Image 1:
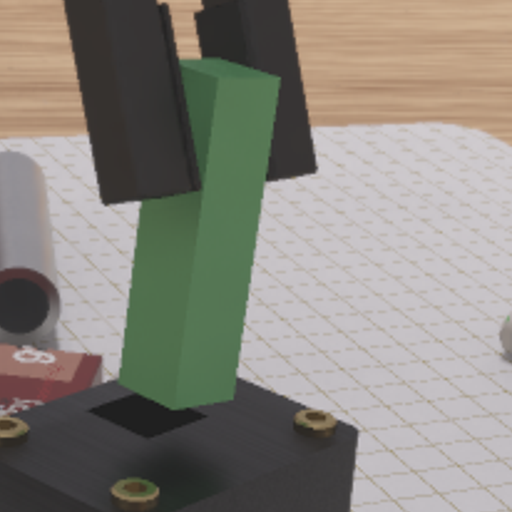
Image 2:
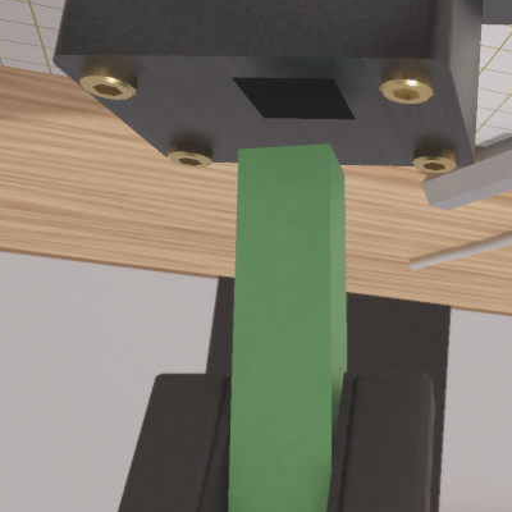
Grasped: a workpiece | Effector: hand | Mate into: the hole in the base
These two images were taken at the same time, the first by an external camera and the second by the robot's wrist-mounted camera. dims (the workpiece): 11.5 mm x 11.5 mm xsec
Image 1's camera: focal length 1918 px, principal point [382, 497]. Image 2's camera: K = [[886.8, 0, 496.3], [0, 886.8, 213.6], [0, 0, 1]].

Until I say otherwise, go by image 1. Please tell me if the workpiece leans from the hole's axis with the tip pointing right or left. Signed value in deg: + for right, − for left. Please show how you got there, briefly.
Tip at [175, 391]
30 mm back along its center line: [204, 183]
If it were straight, that would be at [189, 186]
The difference has a component of 14.9 px right
At about 7.45 px/mm, that's 14.9 / 7.45 = 2.0 mm
Its tail end leans asin(2.0 / 30) = 4° that way, so its tip points left
Answer: -4
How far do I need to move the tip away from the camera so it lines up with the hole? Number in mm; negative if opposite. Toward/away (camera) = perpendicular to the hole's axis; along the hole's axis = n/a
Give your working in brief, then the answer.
Image 1: tip at [175, 391], hole at [147, 413]
Image 2: tip at [294, 162], hole at [296, 99]
Let g be the gap along the axis, d the offset away from image 1's camera, and s the offset to the right in image 1
s ≈ 3.8 mm
In image 1 it looks 3.3 mm out along the axis: 0.91 g + 0.41 d = 3.3
In image 2 it looks 8.3 mm out along the axis: 0.92 g - 0.34 d + 0.18 s = 8.3
Solving: g = 6.2 mm, d = -5.7 mm
Answer: 5.7
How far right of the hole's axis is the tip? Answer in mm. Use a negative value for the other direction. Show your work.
Tip at [175, 391], hole at [147, 413]
Gap along the axis ≈ 6.2 mm
Pushed straight in, it lands at [173, 431]
Its miss has a component of 26.8 px right
Scale that way ≈ 7.01 px/mm
Offset = 26.8 / 7.01 = 3.8 mm
Answer: 3.8
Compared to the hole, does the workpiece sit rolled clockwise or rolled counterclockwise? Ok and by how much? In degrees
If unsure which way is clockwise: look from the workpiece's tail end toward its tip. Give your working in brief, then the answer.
Across its tip, its midline runs from [148, 378] to [203, 404]
Matched to the hole, that would run from [146, 379] to [205, 404]
So it's rolled about 4° clockwise
Answer: 4 degrees clockwise
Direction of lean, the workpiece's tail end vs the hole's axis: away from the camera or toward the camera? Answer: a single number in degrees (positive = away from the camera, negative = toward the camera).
5
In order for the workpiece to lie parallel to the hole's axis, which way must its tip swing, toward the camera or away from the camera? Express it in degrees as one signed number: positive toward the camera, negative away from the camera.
-5
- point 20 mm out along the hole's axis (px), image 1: [155, 283]
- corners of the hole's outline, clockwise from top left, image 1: [85, 410], [147, 389], [208, 416], [147, 439]
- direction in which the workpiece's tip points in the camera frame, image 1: [-0.17, 0.92, 0.35]
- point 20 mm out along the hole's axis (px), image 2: [278, 251]
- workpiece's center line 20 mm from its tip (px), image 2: [293, 311]
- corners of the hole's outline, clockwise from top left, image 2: [231, 77], [333, 78], [356, 119], [263, 118]
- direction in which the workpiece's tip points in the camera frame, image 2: [-0.06, -0.95, 0.30]
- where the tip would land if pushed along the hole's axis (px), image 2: [299, 119]
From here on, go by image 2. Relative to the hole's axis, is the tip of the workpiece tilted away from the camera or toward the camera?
away
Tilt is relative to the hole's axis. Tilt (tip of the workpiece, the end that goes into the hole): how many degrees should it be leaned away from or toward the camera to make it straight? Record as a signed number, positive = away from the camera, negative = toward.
-2°
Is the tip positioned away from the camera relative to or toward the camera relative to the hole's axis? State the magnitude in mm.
6.8 mm away
